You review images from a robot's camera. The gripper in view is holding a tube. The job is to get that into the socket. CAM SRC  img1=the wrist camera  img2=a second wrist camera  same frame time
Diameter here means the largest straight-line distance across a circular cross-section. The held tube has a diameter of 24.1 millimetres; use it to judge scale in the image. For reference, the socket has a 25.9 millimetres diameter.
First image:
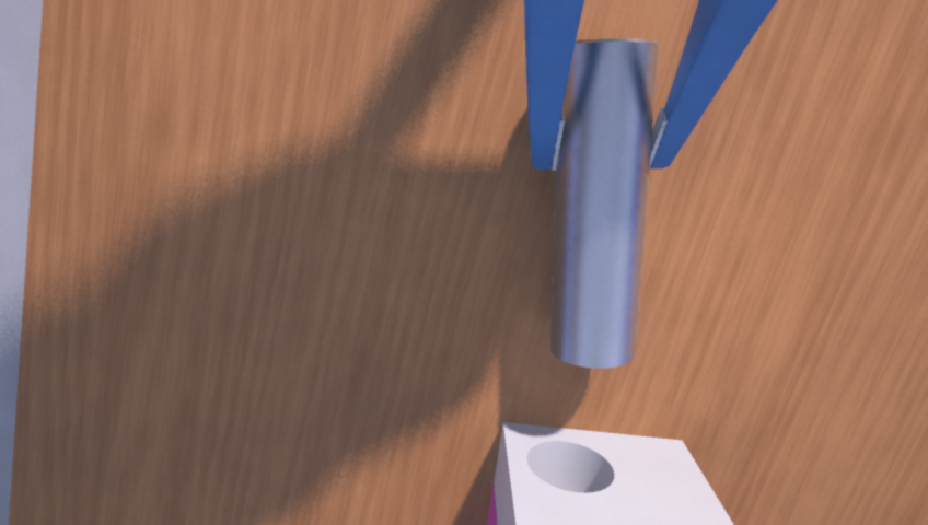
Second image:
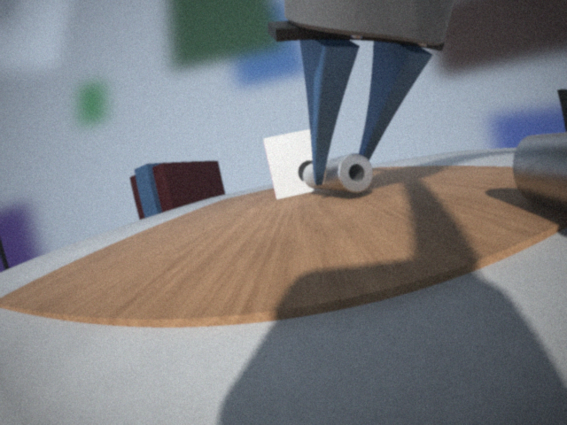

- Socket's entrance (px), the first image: [570, 465]
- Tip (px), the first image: [592, 350]
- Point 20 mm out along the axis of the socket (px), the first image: [581, 404]
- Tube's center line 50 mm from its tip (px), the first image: [601, 175]
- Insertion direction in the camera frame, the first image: [-0.12, 0.95, 0.27]
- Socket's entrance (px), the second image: [309, 172]
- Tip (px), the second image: [315, 175]
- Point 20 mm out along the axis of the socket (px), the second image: [313, 171]
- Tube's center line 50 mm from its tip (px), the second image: [335, 174]
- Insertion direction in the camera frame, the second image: [-0.07, -0.15, 0.99]
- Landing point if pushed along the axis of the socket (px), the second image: [309, 176]
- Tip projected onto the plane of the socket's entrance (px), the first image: [572, 457]

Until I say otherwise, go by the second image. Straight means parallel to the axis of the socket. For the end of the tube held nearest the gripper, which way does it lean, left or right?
right

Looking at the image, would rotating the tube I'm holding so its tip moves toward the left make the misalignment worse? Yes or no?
Yes

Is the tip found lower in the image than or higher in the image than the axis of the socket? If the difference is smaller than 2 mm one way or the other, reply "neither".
Lower

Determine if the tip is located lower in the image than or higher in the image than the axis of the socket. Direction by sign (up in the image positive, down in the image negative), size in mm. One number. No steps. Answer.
-4.3

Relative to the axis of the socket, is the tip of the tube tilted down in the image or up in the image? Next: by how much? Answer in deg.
Down, 1.0 degrees

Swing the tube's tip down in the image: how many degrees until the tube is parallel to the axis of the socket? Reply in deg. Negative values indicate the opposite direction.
-1.0

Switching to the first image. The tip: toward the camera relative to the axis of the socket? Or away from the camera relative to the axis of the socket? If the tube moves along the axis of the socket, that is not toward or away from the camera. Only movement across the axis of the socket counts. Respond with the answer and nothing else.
Away

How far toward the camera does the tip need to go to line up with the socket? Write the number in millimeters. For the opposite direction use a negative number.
4.3
